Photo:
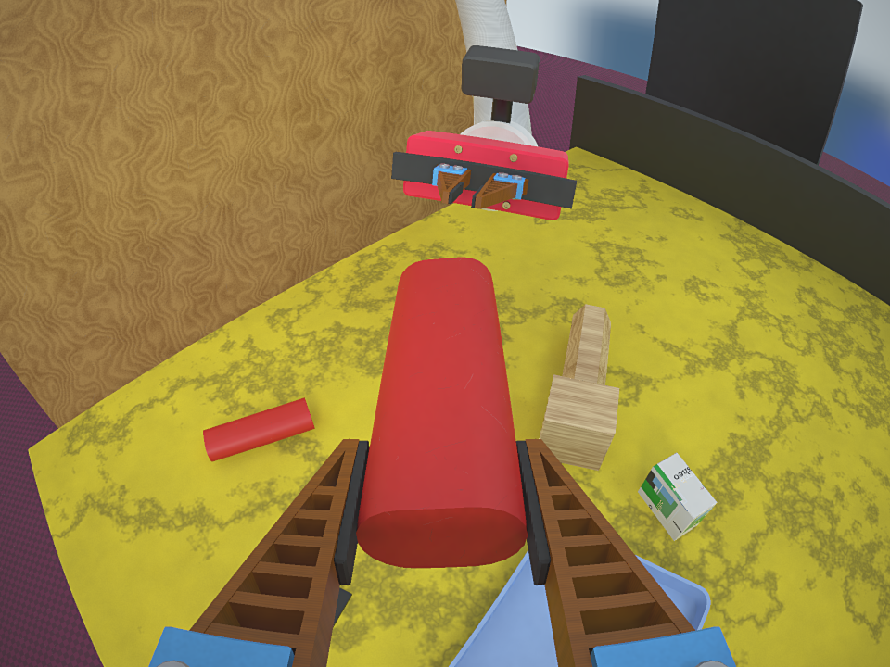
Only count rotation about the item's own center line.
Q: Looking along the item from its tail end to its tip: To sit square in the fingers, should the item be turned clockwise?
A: Yes
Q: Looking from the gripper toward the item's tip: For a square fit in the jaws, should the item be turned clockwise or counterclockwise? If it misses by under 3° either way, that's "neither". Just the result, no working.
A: Clockwise
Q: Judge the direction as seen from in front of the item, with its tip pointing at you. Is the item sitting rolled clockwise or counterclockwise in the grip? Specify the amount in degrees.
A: Clockwise, 5°
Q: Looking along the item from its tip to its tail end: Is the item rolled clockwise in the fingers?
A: Yes
